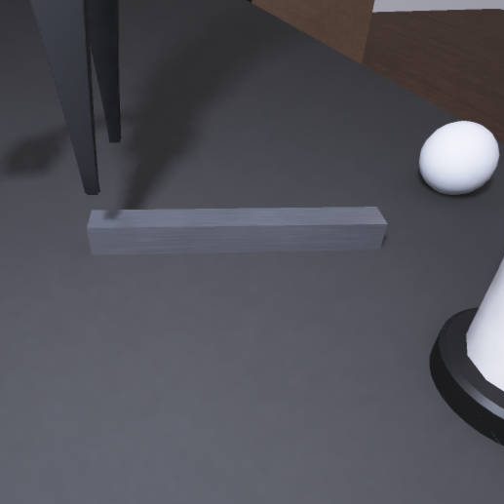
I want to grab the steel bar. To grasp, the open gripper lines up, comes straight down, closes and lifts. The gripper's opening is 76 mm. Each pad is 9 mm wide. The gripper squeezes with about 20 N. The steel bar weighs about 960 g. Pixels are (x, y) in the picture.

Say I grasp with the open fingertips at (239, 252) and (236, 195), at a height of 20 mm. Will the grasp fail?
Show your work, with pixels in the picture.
Way in: clear.
The fingers overlap it by 3 mm from their tips.
Width at the pads: 24 mm
Once gripped, the pads press on it about 5° from head-on.
Weight: about 960 g
Center of mass: (237, 230), 0 mm horizontally from the middle of where it's gripped
The pads can hold that.
Answer: No
